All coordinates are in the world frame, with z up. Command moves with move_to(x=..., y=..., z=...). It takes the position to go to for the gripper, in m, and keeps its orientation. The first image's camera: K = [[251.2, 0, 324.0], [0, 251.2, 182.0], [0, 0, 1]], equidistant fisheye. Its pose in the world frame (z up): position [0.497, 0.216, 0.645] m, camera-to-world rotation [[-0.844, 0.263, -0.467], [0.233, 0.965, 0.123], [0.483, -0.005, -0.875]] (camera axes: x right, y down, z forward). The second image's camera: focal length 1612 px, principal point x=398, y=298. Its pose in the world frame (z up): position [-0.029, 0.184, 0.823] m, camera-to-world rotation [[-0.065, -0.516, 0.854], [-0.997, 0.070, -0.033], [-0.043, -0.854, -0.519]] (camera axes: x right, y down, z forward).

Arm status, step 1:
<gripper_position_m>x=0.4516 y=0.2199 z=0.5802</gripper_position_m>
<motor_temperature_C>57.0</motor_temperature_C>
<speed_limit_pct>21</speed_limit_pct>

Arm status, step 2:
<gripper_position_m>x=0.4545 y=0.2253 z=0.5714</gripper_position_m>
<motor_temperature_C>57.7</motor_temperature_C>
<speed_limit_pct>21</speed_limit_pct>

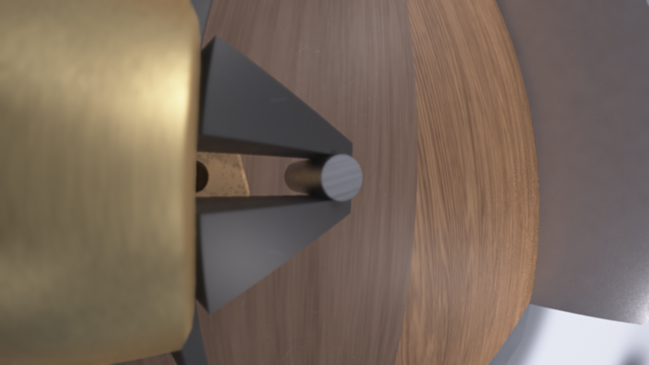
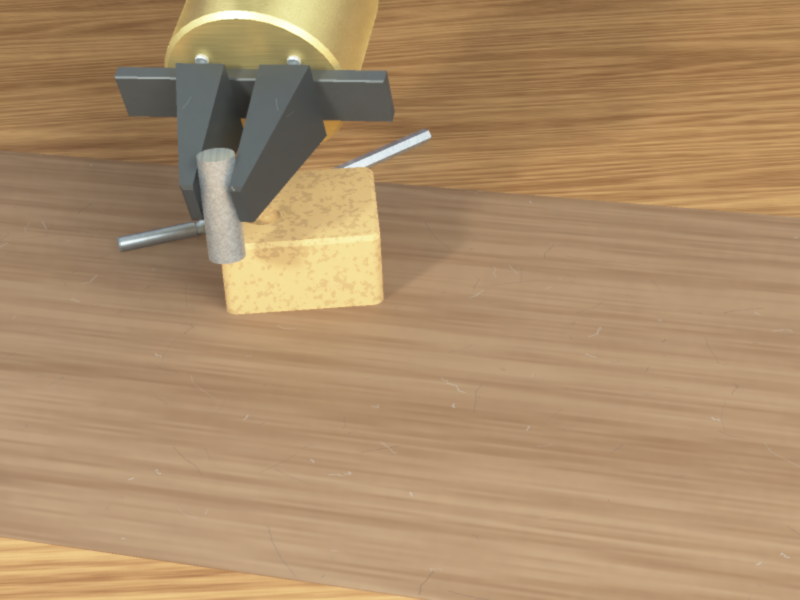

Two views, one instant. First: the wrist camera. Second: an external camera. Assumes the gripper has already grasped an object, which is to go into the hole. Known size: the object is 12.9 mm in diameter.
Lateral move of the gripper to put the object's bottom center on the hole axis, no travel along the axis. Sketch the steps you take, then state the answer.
Now at x=0.4545 y=0.2253 z=0.5714
Move by x=0.0413 y=-0.0112 z=0.0000
x: 0.4545 + 0.0413 = 0.4958
y: 0.2253 - 0.0112 = 0.2141
z: 0.5714 + 0.0000 = 0.5714
Answer: move_to(x=0.4958, y=0.2141, z=0.5714)
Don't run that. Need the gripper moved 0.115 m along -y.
move_to(x=0.4545, y=0.1103, z=0.5714)
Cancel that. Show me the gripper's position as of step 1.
x=0.4516 y=0.2199 z=0.5802
